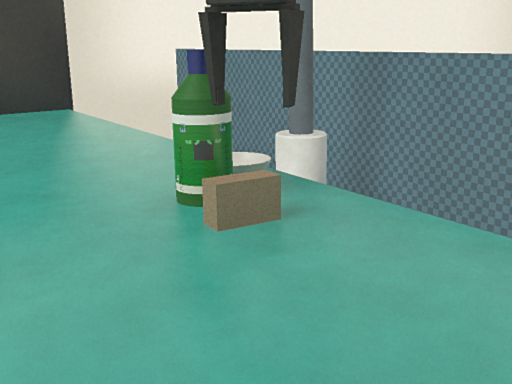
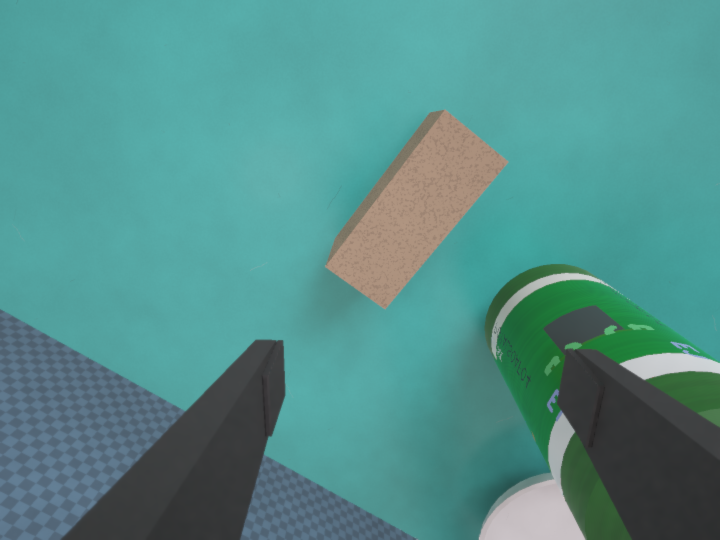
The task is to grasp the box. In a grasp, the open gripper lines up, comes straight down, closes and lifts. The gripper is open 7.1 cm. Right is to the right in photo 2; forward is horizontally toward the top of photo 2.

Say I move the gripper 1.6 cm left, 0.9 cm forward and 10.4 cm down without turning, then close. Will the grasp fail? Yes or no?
No

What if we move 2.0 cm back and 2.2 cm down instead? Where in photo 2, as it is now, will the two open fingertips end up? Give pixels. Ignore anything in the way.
(301, 386) and (524, 393)

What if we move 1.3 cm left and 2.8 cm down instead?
(260, 321) and (483, 327)
